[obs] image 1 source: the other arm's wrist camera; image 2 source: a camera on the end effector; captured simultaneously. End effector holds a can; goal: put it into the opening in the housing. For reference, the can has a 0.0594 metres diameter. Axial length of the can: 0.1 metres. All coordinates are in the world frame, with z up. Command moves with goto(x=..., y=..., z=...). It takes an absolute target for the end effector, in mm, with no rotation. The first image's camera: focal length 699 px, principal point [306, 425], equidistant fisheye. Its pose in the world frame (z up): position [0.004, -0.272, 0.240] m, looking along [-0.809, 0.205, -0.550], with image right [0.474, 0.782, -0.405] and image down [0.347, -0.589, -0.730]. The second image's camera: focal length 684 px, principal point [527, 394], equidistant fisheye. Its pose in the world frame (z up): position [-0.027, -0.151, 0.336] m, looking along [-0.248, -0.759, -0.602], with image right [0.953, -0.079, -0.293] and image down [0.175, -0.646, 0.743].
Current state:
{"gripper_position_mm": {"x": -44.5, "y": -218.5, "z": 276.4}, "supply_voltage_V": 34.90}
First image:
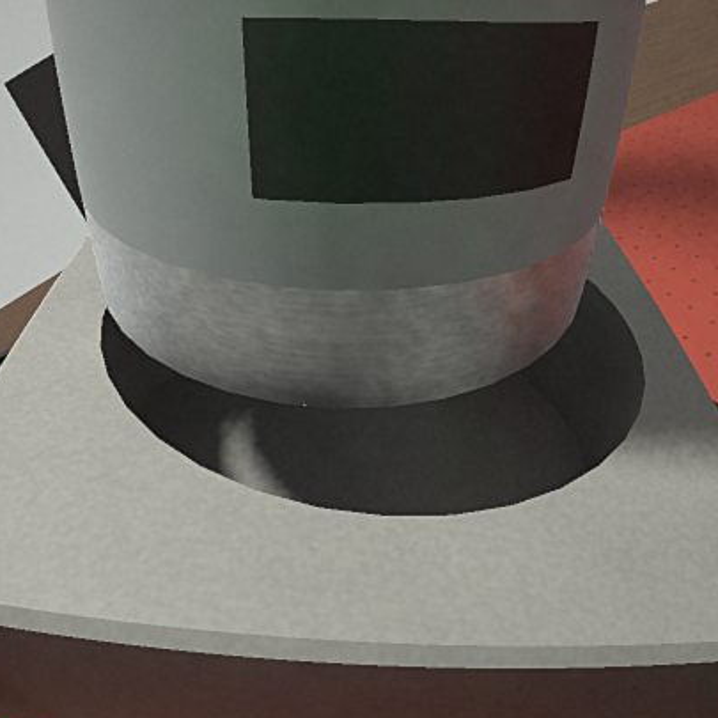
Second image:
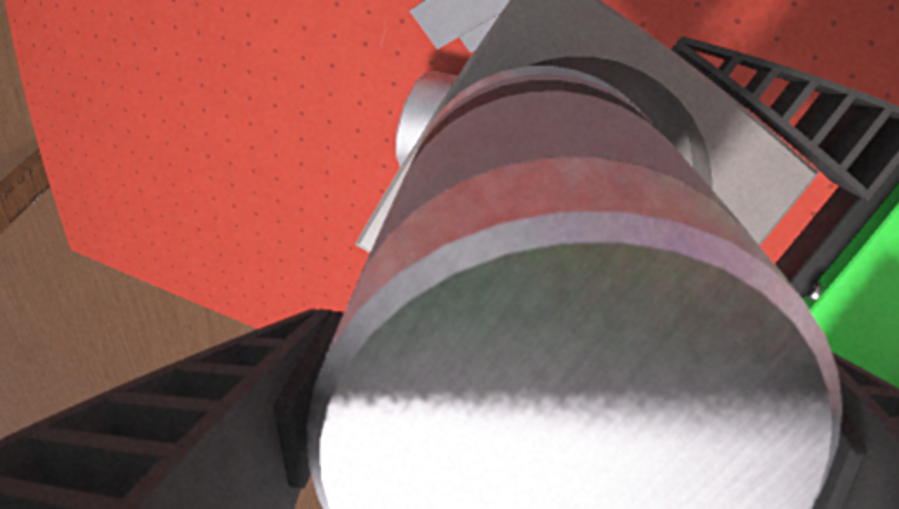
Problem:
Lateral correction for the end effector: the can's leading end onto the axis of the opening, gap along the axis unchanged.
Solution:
goto(x=-35.6, y=-219.9, z=274.0)
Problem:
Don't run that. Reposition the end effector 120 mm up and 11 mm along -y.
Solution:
goto(x=-44.5, y=-229.5, z=396.4)
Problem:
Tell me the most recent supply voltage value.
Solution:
34.90 V
